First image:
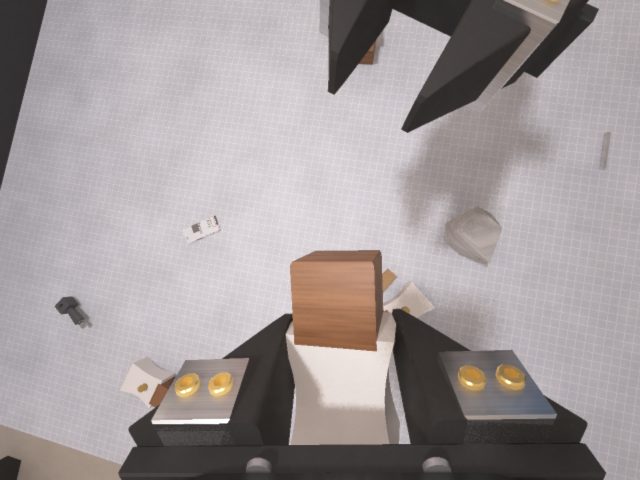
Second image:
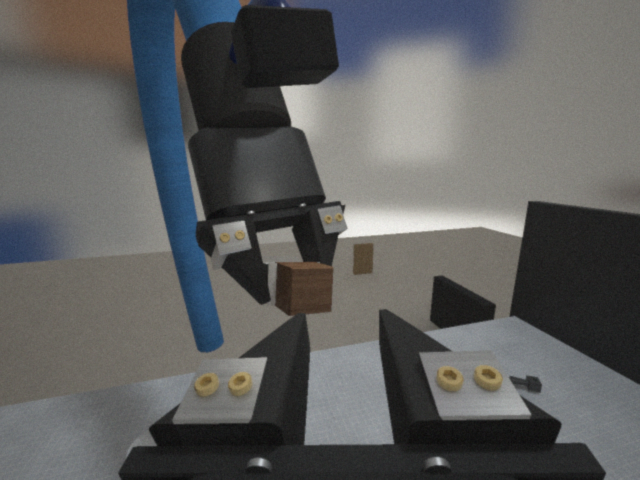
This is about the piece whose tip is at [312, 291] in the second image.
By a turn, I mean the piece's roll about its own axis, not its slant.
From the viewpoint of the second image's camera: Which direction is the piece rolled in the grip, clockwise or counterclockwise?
clockwise
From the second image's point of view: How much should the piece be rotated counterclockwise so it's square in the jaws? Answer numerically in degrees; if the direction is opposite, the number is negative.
12
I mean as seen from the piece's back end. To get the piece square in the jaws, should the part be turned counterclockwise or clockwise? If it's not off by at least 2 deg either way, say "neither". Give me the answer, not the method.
clockwise
